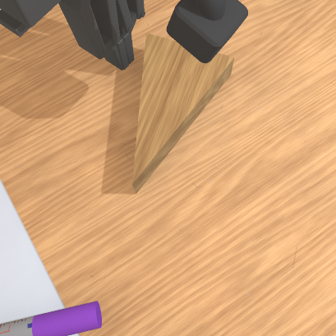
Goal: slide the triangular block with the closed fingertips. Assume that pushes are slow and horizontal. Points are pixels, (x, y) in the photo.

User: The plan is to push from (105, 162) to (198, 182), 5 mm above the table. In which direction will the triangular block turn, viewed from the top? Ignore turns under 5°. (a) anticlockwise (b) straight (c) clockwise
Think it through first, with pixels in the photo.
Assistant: In the photo, it goes mostly right.
The center of mass is at (172, 95).
The push's line passes below the center of mass.
Pushing right, below the center of mass, turns it counterclockwise.
Answer: a
